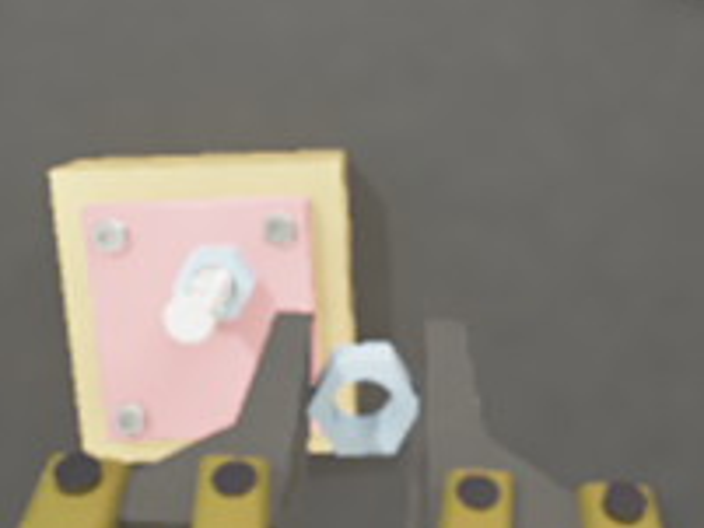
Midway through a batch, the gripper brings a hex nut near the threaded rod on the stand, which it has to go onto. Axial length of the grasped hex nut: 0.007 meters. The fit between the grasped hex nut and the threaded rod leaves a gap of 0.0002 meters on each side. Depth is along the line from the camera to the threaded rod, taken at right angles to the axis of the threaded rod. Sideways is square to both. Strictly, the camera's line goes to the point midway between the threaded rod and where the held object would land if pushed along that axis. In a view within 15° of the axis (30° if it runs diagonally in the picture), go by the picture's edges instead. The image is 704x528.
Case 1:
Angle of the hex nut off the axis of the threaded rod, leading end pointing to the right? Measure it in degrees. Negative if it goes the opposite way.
-4
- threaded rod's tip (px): (188, 320)
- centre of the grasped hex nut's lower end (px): (362, 388)
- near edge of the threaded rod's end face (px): (196, 299)
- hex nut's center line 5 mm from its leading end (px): (364, 403)
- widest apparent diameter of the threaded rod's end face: 48 px
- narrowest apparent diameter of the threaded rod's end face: 44 px
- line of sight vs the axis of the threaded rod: 20 deg
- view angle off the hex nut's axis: 22 deg
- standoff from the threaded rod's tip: 27.4 mm
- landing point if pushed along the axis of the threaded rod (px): (367, 330)
